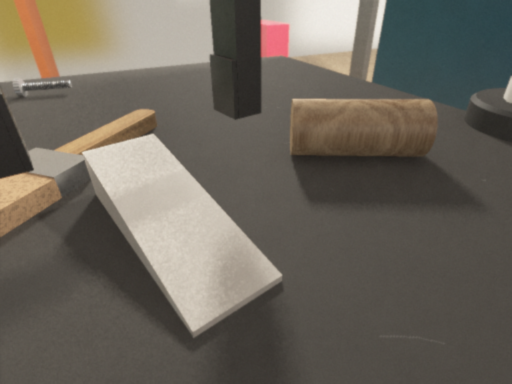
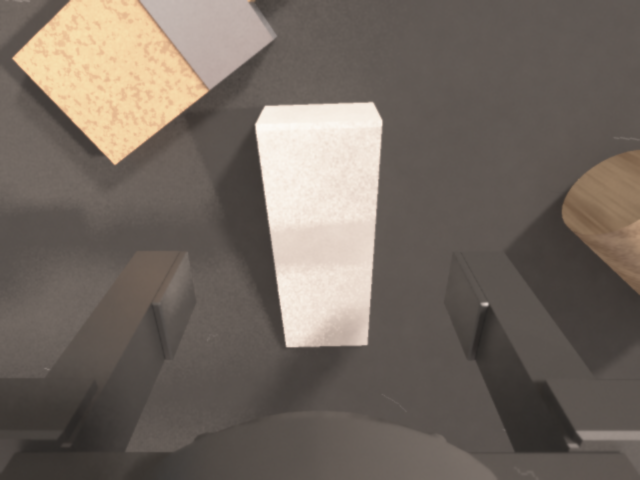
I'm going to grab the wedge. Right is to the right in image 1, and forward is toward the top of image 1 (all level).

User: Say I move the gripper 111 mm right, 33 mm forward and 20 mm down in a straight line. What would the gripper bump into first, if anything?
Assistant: The rod
